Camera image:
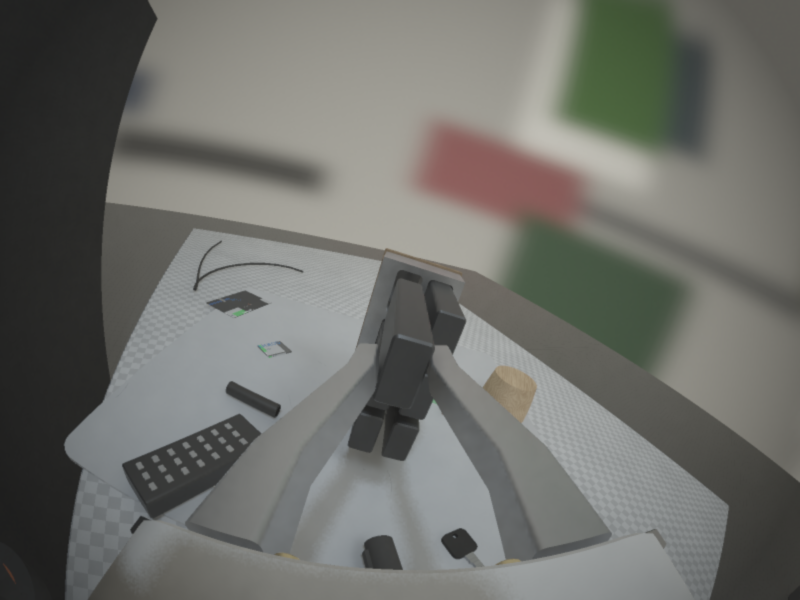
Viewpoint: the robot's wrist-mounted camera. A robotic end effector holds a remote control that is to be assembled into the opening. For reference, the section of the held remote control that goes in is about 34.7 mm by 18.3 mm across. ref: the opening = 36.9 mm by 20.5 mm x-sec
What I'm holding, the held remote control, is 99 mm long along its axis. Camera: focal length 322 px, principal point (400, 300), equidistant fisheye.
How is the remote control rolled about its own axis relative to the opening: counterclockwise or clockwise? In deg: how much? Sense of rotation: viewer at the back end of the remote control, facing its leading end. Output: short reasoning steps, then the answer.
Across its leading end, its midline runs from (392, 300) to (414, 307)
Matched to the opening, that would run from (392, 300) to (414, 307)
So it's rolled about 0°
Answer: 0°

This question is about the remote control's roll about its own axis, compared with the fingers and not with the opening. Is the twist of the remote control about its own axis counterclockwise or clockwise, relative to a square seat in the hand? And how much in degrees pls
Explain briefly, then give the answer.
Across its leading end, its midline runs from (392, 300) to (414, 307)
Square in the fingers, that would run from (392, 303) to (414, 303)
So it's rolled about 16° clockwise
Answer: 16° clockwise

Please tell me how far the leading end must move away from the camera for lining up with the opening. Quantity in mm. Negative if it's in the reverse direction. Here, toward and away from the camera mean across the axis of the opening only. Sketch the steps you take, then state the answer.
Leading end at (403, 303), opening at (404, 294)
Gap along the axis ≈ 24.8 mm
Pushed straight in, it lands at (404, 294)
Its miss has a component of 0.3 px toward the camera
Scale that way ≈ 1.23 px/mm
Offset = 0.3 / 1.23 = 0.2 mm
Answer: 0.2

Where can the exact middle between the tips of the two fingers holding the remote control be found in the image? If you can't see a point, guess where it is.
(403, 358)

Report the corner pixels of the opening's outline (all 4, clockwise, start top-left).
(398, 268), (424, 276), (409, 319), (384, 311)

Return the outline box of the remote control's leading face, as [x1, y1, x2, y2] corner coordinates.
[385, 279, 421, 327]

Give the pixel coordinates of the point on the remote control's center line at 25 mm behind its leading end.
(403, 315)

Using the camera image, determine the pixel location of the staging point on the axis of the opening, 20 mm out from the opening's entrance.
(403, 302)

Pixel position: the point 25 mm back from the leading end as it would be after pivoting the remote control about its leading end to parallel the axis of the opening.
(402, 315)
